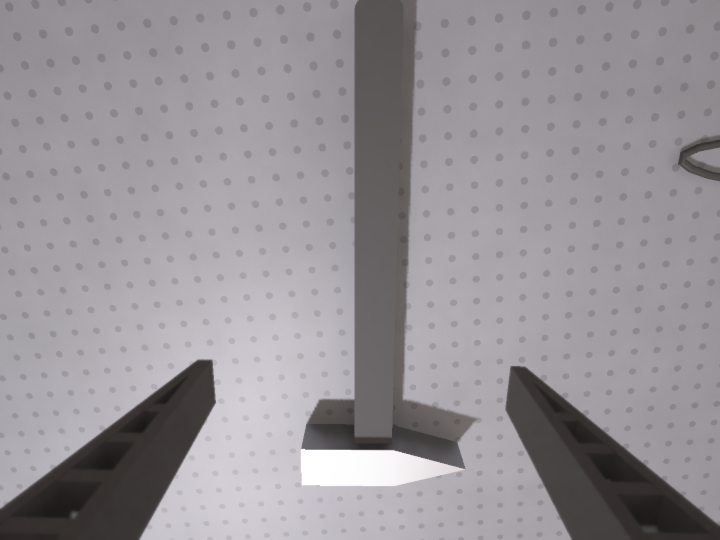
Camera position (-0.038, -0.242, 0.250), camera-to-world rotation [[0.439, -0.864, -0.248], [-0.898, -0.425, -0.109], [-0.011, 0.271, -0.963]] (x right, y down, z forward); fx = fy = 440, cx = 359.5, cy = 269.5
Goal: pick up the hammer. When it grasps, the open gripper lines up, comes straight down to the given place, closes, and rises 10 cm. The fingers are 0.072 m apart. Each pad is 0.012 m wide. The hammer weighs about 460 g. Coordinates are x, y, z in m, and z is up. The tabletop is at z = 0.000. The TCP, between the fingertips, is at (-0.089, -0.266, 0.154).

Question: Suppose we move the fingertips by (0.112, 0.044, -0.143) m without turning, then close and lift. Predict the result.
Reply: It swings in the fingers, since they grip too far from its center of mass.
